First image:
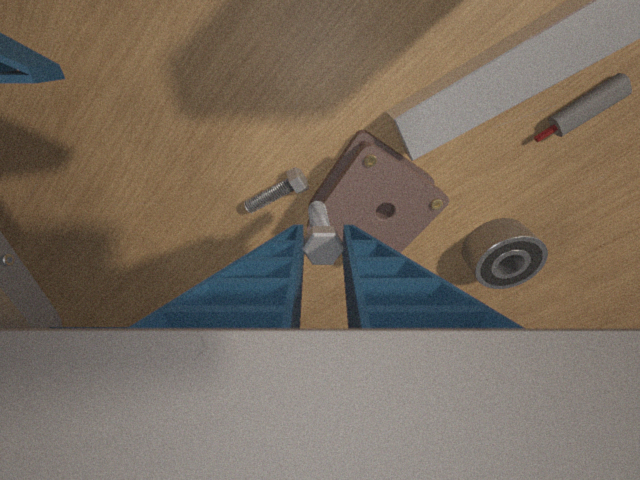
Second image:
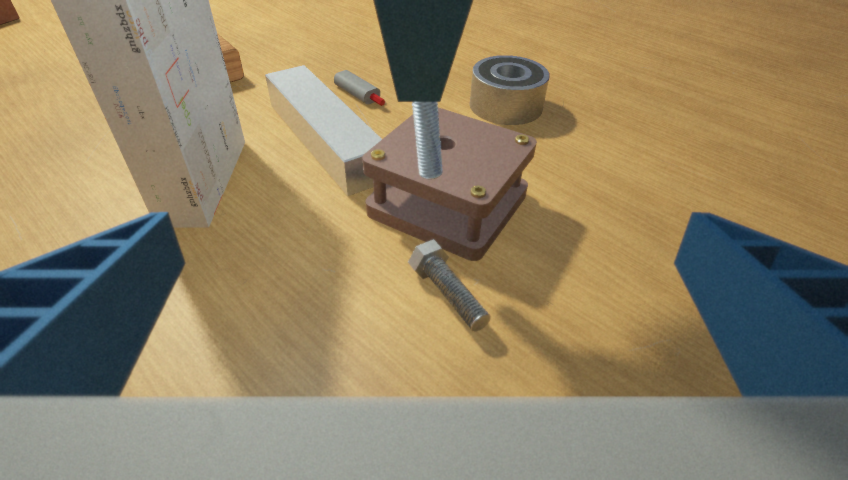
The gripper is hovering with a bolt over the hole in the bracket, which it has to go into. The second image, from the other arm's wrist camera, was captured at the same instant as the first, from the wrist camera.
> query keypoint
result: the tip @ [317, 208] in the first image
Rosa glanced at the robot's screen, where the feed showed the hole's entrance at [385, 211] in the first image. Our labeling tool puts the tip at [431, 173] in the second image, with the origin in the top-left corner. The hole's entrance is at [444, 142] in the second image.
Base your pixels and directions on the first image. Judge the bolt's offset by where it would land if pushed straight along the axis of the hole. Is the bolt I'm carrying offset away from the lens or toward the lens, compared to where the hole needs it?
It's offset toward the lens.
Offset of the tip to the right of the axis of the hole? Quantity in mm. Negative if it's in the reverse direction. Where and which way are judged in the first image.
-30.5
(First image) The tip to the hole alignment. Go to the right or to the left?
right
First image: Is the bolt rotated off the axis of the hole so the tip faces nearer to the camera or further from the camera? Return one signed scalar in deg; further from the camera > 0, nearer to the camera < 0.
+5
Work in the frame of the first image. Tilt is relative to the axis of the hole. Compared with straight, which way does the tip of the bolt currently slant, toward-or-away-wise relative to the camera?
Away from the camera
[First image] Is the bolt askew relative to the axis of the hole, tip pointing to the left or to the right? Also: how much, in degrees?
left, 5°
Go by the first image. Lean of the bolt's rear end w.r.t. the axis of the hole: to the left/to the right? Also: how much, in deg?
right, 5°
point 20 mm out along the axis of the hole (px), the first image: [394, 235]
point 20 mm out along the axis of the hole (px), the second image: [446, 95]
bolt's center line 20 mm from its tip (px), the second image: [426, 118]
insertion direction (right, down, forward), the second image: [-0.02, 0.72, 0.69]
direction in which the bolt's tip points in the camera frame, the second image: [0.08, 0.77, 0.64]
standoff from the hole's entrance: 8.9 mm
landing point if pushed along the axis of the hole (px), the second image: [430, 194]
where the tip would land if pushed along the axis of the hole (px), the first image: [317, 199]
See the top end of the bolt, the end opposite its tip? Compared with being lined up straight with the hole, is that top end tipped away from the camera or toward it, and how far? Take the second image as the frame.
Away from the camera, 4 degrees.
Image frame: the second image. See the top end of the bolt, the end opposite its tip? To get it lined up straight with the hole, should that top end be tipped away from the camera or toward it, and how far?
Toward the camera, 4 degrees.
